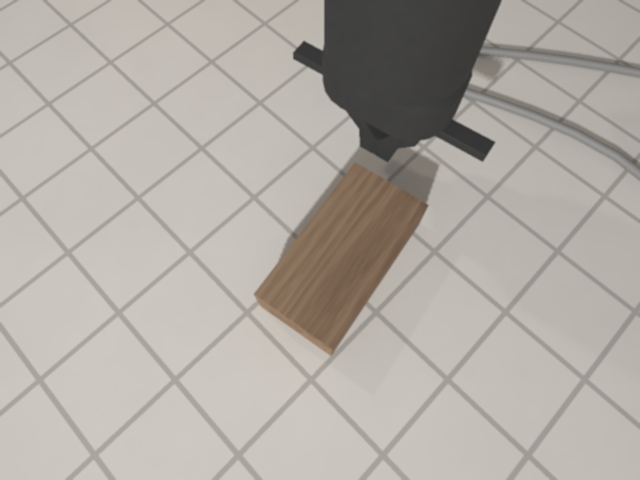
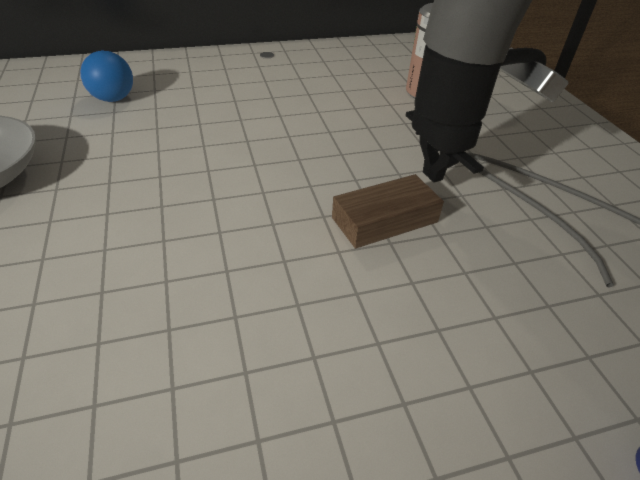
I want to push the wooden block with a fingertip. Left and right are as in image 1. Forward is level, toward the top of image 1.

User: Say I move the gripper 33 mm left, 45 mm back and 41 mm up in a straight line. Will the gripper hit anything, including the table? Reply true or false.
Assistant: false
